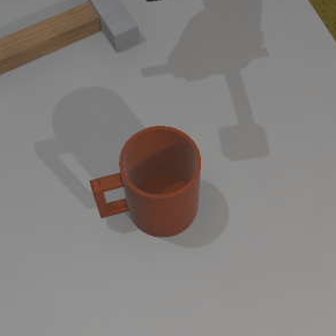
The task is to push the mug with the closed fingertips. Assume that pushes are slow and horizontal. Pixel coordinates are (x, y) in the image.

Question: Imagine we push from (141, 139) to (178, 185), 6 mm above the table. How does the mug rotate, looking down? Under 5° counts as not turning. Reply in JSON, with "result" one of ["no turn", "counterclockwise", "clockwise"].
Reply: {"result": "clockwise"}
